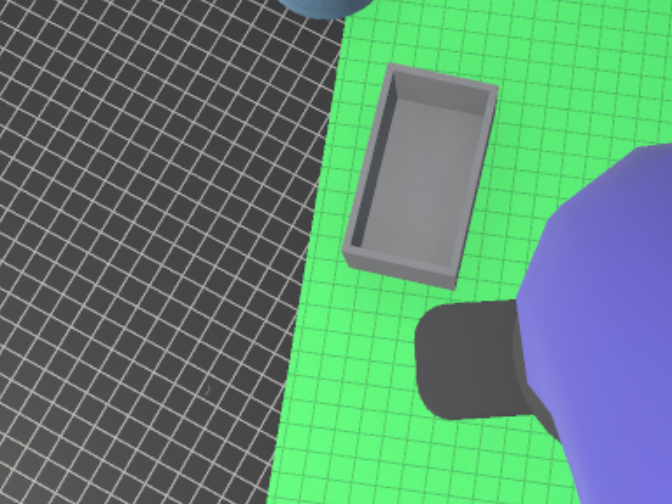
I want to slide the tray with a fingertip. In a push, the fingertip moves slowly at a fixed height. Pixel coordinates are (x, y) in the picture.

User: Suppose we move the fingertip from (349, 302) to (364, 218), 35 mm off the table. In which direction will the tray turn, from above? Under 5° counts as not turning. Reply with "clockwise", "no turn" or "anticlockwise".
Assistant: clockwise
